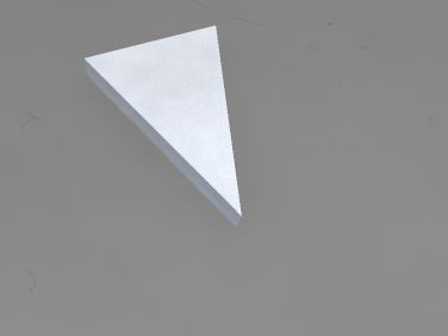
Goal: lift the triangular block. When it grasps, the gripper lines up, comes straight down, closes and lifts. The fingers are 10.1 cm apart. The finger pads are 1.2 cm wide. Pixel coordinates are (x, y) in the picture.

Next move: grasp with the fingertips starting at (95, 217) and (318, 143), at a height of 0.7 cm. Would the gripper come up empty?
No
